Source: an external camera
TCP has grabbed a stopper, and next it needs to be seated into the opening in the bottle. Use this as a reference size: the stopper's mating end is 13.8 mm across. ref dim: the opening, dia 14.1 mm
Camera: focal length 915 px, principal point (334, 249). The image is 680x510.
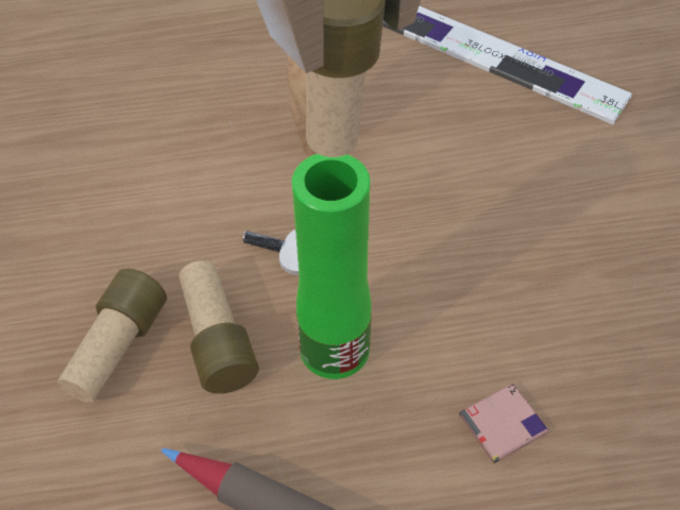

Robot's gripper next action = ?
Swing the stopper's top 3° to the left, pivoting on its lower end. Shift the stopper 0.05 cm to the left and 0.18 cm nearer to the camera. Then push it straight in.

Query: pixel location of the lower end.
(332, 138)

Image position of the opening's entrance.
(330, 180)

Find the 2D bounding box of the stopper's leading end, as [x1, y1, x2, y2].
[306, 119, 357, 157]

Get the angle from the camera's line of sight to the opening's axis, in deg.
40

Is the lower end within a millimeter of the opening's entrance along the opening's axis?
no

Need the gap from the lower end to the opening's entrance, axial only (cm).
1.40

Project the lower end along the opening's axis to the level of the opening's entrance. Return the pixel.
(332, 174)

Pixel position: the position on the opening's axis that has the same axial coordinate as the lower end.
(330, 143)
